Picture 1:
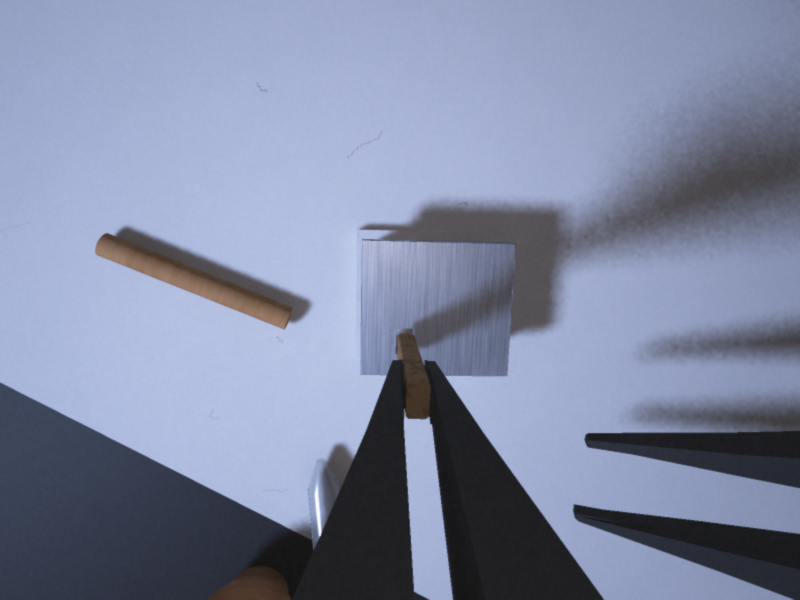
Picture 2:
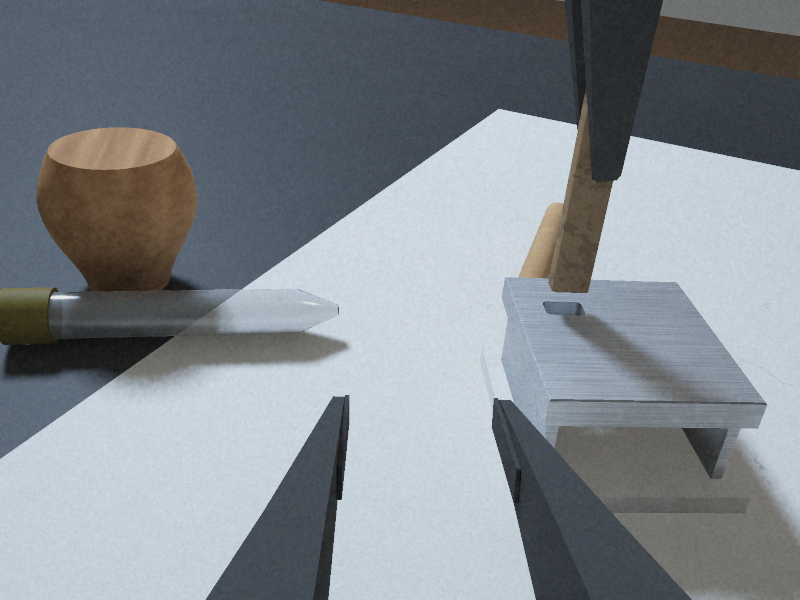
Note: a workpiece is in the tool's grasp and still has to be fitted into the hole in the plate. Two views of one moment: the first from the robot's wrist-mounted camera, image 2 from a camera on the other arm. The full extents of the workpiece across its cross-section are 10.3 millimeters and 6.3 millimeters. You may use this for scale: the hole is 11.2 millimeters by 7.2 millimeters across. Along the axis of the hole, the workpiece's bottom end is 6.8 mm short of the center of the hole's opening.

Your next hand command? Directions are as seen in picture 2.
It's lined up and straight, so push it straight in.

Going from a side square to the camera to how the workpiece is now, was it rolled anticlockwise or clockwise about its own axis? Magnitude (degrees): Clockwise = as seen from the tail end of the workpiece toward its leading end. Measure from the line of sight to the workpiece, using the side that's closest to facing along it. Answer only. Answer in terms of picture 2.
19.6 degrees anticlockwise

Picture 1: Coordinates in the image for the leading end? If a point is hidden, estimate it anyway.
[405, 346]

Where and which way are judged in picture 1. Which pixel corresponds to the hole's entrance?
[405, 342]

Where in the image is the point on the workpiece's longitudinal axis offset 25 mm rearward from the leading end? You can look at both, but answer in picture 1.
[410, 366]

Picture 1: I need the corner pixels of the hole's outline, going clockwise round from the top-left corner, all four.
[396, 328], [414, 328], [413, 356], [395, 356]

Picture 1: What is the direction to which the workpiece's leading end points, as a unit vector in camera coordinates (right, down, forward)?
[-0.05, -0.16, 0.99]

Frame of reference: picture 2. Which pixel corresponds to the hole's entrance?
[563, 308]

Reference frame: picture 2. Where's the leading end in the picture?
[568, 286]

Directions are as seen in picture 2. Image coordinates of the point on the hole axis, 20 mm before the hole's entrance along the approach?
[577, 244]

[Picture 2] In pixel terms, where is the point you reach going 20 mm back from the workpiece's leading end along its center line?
[581, 221]

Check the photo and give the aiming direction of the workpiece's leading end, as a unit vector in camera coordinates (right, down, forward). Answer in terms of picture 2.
[-0.07, 0.86, 0.51]

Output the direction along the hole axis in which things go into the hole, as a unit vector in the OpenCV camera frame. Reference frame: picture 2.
[-0.07, 0.86, 0.51]

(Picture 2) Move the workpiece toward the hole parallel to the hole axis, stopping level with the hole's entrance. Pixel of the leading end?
[563, 308]

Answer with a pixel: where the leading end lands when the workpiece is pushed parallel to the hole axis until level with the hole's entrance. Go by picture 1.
[404, 342]
